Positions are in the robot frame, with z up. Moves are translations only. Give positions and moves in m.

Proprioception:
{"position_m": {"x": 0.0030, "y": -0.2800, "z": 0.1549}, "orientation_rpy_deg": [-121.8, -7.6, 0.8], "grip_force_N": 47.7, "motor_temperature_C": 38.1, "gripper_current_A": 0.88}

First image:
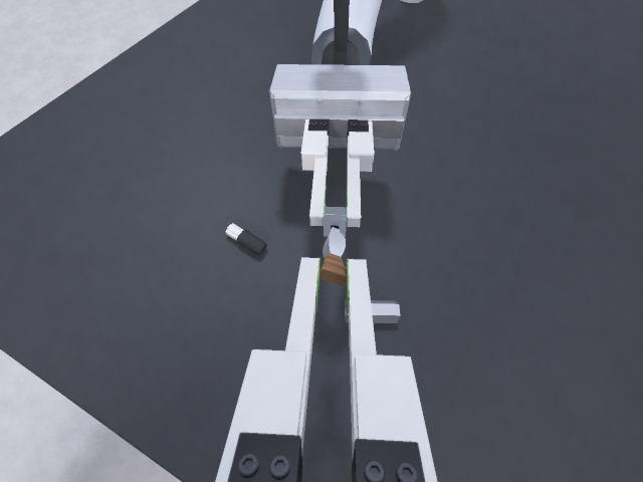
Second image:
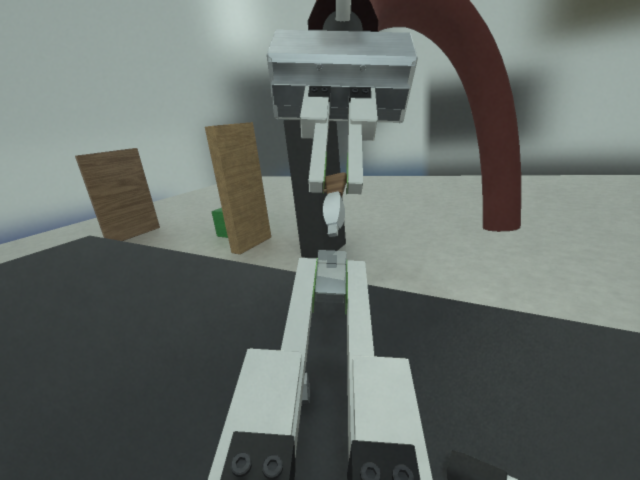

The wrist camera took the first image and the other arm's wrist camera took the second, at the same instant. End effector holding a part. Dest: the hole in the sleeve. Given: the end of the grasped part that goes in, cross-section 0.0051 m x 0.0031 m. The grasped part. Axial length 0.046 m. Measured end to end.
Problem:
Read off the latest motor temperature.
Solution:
38.1 C

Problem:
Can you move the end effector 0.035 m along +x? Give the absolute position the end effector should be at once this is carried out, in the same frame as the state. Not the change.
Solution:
{"x": 0.0380, "y": -0.2800, "z": 0.1549}
